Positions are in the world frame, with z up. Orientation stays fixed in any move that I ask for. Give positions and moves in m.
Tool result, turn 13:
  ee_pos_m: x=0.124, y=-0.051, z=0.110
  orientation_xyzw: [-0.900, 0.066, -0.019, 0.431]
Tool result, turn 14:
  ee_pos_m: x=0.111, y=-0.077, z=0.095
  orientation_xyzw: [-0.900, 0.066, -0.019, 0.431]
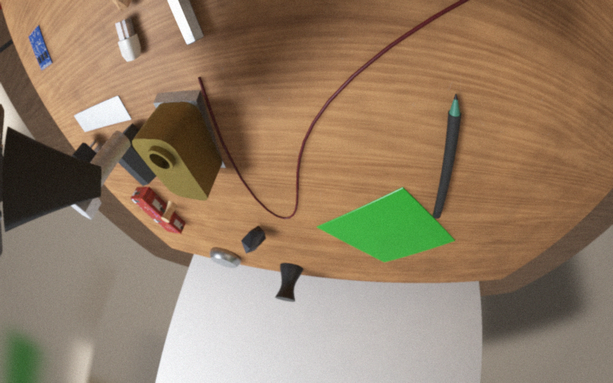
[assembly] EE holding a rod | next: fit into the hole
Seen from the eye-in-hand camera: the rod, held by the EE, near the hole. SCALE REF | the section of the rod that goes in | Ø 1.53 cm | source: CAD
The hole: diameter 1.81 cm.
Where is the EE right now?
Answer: x=0.111, y=-0.077, z=0.095

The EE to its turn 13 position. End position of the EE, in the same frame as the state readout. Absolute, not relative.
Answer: x=0.124, y=-0.051, z=0.110

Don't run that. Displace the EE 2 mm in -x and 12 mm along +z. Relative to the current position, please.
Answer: x=-0.002, y=0.000, z=0.012
